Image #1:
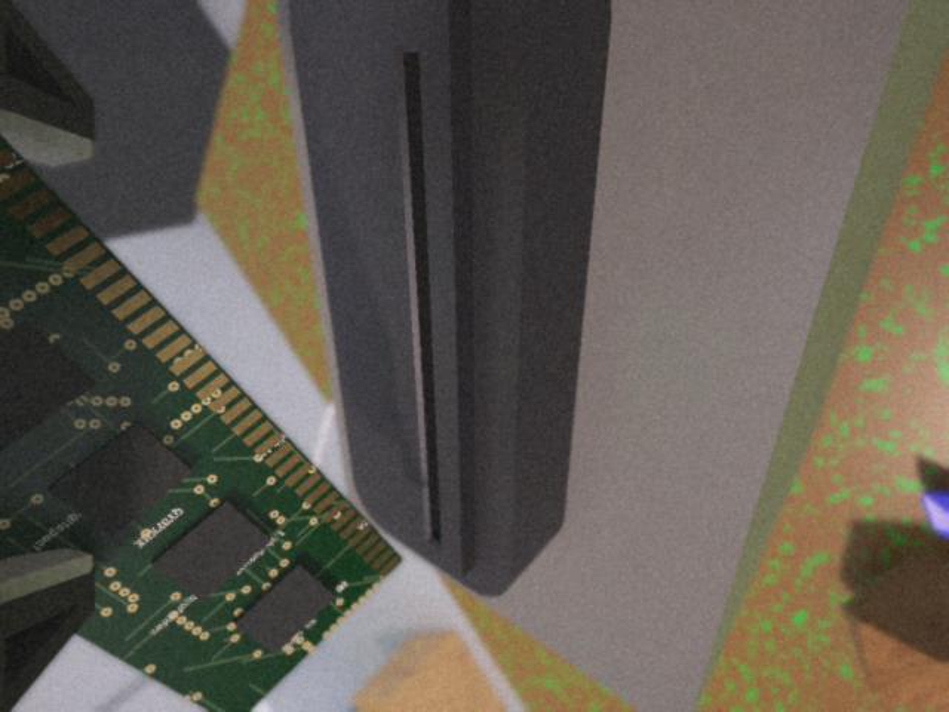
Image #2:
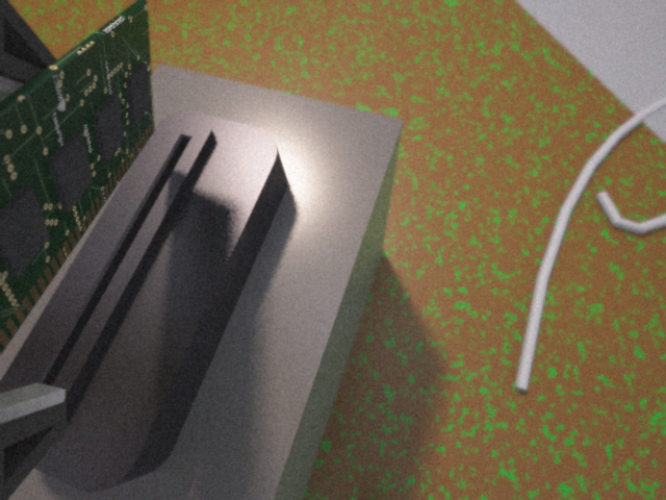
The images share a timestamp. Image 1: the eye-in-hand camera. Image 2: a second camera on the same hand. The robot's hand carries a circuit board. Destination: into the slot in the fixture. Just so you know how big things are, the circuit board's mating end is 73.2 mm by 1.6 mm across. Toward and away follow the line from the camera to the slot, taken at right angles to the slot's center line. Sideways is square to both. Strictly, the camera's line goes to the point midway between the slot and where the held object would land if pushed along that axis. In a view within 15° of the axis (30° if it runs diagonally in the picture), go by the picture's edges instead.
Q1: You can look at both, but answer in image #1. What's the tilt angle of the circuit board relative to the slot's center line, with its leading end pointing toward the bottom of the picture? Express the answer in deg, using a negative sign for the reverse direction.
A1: -14
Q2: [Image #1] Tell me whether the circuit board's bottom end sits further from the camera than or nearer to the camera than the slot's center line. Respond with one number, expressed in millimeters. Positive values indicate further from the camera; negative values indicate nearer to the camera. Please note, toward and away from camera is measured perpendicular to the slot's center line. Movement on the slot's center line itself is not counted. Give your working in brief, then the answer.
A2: Image #1: leading end at (242, 388), slot at (423, 352)
Image #2: leading end at (82, 229), slot at (120, 252)
Let g be the gap along the axis, d the offset away from image #1's camera, and s the offset downward in image #1
s ≈ -5.6 mm
In image #1 it looks 21.2 mm out along the axis: 0.78 g + 0.63 d + 0.03 s = 21.2
In image #2 it looks 7.7 mm out along the axis: 0.62 g - 0.57 d + 0.53 s = 7.7
Solving: g = 22.6 mm, d = 5.9 mm
Answer: 5.9
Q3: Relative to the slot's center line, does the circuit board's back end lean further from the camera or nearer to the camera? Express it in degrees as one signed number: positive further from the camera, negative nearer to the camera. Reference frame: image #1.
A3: 25
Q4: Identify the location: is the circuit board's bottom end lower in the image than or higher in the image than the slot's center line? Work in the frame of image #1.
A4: higher
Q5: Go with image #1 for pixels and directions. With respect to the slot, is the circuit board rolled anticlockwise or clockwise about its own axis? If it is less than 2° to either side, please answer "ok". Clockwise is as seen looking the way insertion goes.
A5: anticlockwise
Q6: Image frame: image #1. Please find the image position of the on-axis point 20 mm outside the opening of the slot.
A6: (303, 413)
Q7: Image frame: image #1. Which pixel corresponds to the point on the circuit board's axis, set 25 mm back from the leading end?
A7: (45, 541)
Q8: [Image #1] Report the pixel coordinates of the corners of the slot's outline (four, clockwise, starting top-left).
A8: (399, 59), (415, 58), (438, 543), (428, 536)
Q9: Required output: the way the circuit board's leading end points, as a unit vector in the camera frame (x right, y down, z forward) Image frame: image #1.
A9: [0.72, -0.64, 0.28]
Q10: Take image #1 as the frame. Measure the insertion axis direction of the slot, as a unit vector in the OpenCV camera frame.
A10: [0.63, -0.36, 0.69]
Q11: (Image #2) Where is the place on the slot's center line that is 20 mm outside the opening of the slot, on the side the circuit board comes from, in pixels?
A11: (62, 217)
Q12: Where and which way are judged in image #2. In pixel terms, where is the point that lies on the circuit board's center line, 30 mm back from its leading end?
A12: (41, 82)
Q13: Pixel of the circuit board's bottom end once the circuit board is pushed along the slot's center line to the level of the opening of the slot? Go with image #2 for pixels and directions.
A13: (144, 266)
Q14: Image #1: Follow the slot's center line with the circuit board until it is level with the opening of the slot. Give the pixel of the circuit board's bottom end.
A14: (383, 327)
